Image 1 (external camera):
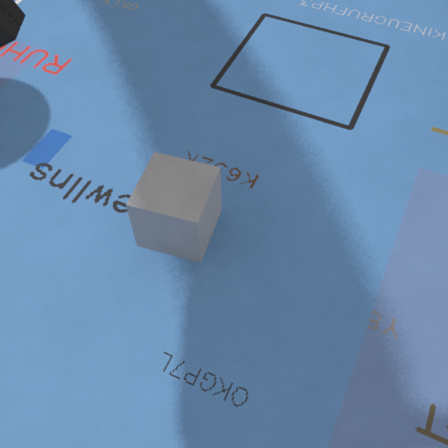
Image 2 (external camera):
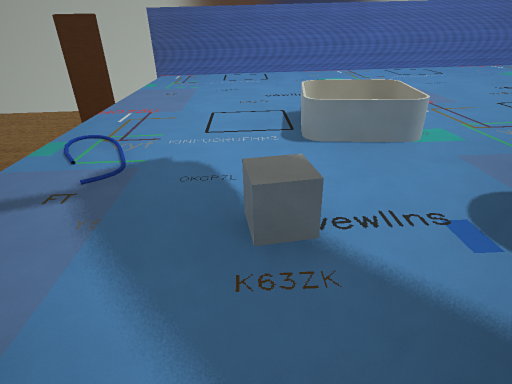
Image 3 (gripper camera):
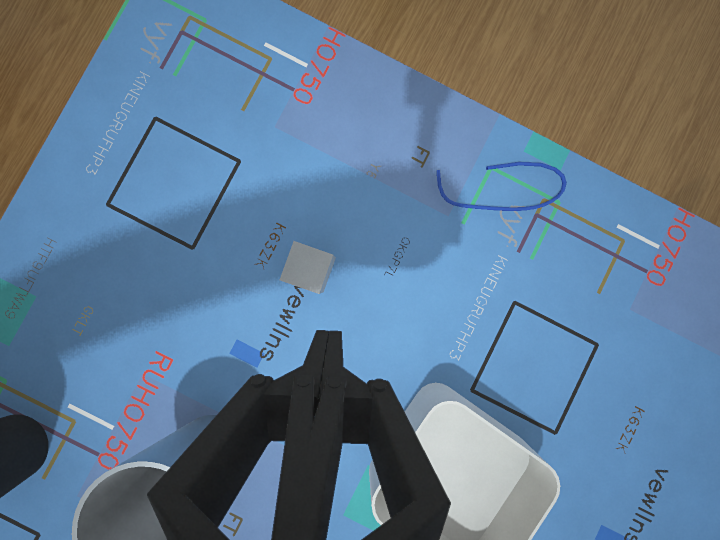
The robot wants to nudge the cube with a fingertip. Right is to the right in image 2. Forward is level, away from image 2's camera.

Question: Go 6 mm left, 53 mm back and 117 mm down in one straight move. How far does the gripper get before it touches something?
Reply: About 104 mm
